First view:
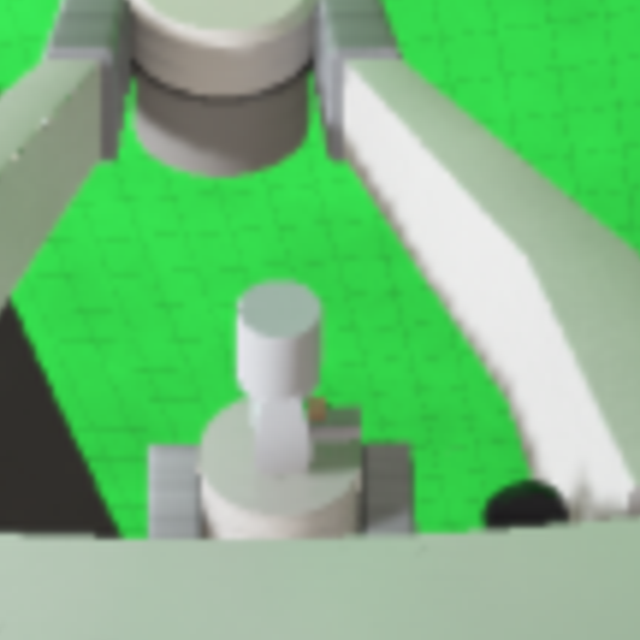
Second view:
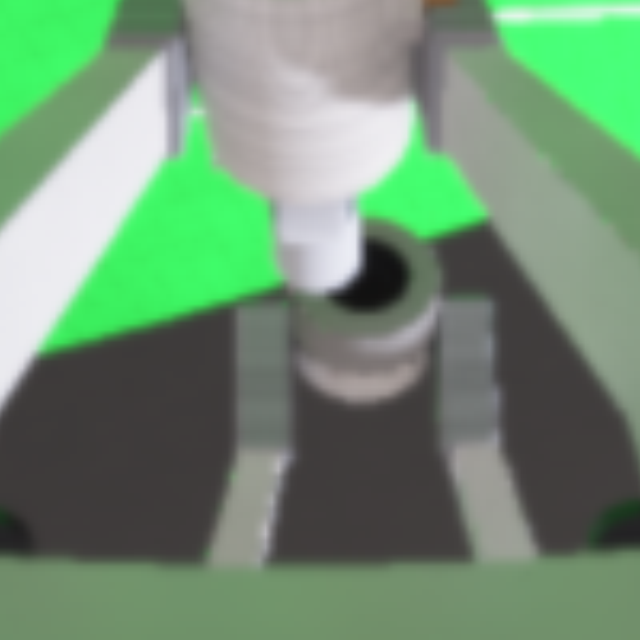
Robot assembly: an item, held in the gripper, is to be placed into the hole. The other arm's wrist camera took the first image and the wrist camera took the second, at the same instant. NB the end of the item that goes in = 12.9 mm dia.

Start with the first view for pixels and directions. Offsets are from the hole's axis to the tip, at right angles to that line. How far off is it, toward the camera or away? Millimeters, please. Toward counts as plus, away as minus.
+12.2 mm
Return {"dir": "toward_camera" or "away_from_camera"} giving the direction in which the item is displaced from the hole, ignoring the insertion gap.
{"dir": "toward_camera"}
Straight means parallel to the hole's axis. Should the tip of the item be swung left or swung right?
It should be swung right.
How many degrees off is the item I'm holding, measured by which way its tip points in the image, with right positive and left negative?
-2°
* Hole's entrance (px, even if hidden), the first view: (221, 121)
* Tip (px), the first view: (279, 308)
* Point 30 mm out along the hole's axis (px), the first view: (221, 267)
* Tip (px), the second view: (316, 255)
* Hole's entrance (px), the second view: (365, 274)
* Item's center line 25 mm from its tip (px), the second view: (310, 161)
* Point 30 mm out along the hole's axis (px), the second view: (370, 172)
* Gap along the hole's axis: 26.3 mm
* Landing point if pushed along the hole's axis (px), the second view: (315, 339)
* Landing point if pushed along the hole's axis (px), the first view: (284, 178)
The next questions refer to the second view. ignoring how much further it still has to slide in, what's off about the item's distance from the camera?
it's too close
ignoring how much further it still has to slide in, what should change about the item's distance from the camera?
make it farther
